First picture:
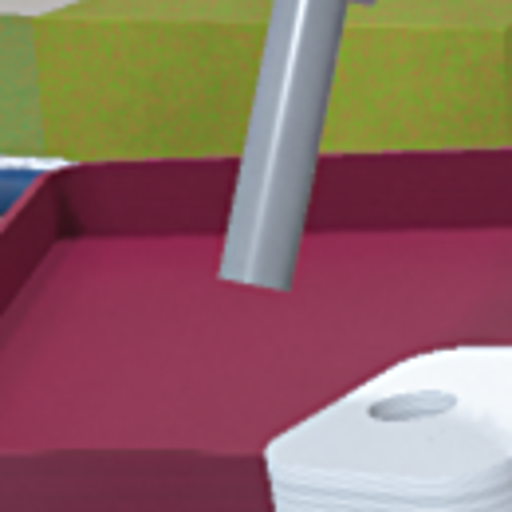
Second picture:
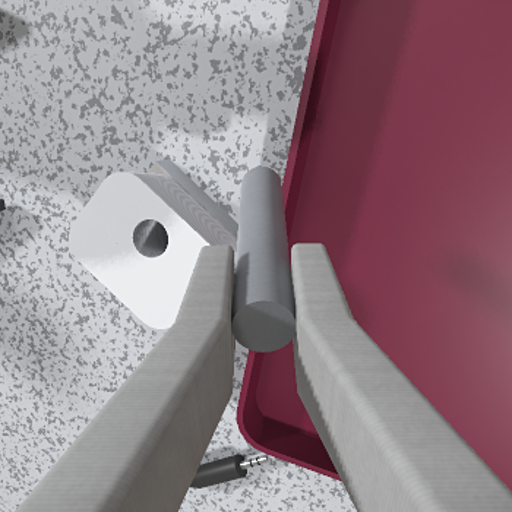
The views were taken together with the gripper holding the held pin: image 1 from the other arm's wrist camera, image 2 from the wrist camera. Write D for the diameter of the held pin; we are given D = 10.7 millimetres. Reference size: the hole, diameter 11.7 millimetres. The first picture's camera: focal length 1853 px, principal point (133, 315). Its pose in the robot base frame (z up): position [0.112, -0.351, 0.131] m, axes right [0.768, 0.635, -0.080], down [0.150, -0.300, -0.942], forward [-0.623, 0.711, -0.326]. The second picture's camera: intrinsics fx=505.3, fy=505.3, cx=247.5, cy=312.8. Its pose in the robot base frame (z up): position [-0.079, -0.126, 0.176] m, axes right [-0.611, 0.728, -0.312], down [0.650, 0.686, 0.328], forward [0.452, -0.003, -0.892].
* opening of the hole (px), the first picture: (412, 405)
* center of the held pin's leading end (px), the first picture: (254, 284)
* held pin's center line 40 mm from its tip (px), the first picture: (308, 14)
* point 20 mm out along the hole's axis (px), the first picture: (388, 255)
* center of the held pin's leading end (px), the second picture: (261, 186)
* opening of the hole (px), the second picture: (150, 238)
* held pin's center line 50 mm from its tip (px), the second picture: (263, 291)
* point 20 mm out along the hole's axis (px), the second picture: (120, 245)
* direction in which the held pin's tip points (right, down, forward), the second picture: [0.02, -0.59, 0.81]
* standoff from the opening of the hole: 11 mm
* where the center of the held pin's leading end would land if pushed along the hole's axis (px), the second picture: (269, 186)
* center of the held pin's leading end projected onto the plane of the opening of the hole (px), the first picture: (267, 354)
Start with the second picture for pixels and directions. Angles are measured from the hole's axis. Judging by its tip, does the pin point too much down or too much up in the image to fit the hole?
up
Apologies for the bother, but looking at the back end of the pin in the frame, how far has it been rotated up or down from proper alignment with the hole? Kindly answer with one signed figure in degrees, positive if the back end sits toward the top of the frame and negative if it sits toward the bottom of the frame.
-24°
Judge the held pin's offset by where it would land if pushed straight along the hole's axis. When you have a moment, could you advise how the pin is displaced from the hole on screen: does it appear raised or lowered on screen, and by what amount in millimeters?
Raised, 10 mm
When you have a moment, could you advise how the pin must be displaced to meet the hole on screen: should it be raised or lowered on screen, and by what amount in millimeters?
Lowered, 10 mm
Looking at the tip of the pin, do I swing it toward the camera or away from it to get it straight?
Toward
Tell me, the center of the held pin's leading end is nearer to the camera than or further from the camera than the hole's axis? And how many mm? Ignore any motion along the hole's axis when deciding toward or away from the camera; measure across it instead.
nearer, 39 mm
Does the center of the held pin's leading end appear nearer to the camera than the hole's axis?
yes
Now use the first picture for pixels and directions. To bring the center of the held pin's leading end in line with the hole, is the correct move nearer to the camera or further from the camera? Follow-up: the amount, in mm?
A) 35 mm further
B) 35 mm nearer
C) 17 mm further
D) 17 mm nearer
B
